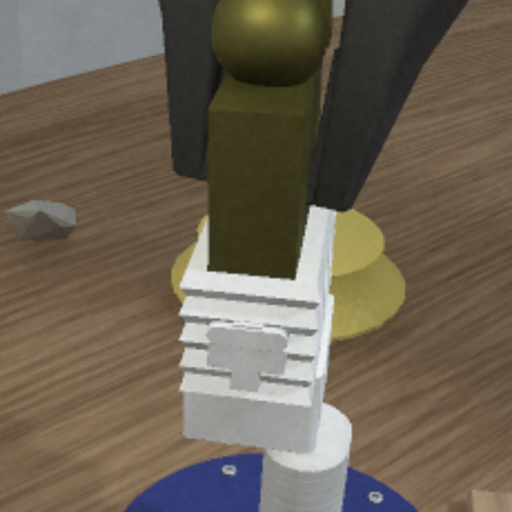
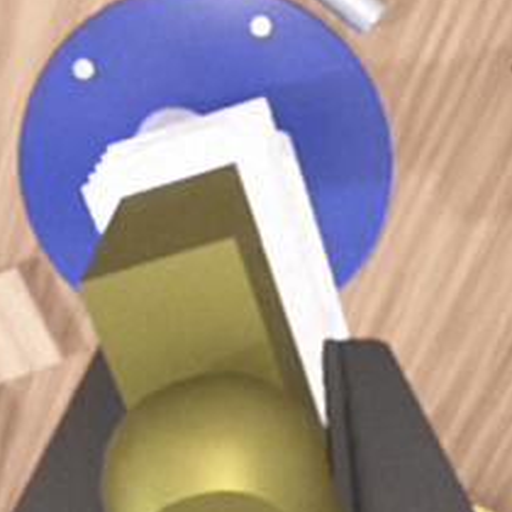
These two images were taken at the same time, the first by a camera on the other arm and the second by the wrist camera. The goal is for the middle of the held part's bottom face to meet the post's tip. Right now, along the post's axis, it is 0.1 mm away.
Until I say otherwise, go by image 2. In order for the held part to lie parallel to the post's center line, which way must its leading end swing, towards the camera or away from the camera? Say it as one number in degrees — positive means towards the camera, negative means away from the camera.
0

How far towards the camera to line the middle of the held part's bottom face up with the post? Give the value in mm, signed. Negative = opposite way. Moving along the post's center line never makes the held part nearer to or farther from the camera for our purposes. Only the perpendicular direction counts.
2

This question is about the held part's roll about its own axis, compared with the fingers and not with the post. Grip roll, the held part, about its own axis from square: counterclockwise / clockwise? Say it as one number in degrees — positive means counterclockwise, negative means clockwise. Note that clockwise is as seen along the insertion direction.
18

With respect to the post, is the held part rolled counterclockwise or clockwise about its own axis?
counterclockwise

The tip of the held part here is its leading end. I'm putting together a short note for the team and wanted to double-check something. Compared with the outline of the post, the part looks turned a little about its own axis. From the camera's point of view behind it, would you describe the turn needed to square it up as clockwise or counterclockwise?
Clockwise

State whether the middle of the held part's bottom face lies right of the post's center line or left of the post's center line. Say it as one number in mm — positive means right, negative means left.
15

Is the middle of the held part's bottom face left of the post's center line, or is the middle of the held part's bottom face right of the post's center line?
right
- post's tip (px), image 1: (309, 428)
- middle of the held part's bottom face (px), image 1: (258, 399)
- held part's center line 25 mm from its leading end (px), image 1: (264, 303)
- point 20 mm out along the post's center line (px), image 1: (317, 350)
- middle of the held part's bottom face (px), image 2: (239, 239)
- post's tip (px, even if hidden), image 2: (162, 219)
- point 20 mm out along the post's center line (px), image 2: (151, 256)
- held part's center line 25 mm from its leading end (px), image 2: (238, 290)
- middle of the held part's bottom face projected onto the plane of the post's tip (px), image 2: (239, 239)
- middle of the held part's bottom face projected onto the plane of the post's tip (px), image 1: (258, 400)
